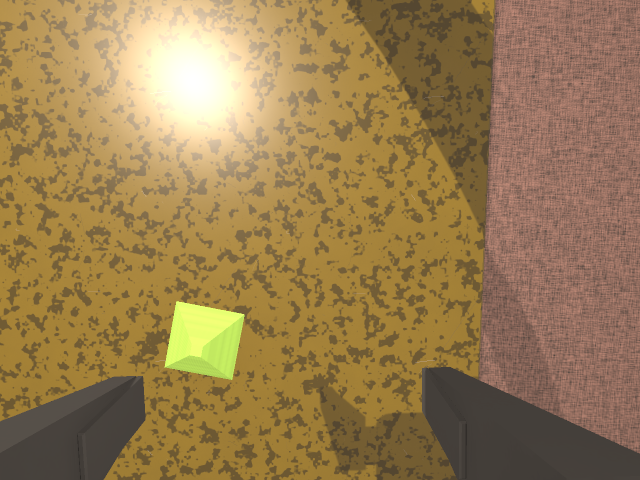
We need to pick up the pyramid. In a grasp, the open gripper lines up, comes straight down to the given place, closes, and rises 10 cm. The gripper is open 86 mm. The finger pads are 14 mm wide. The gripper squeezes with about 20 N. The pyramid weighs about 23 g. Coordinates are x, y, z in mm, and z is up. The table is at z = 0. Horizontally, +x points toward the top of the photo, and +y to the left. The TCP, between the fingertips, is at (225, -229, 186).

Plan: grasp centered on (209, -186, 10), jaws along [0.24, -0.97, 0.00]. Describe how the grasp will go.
A finger hits the pyramid on the way in.
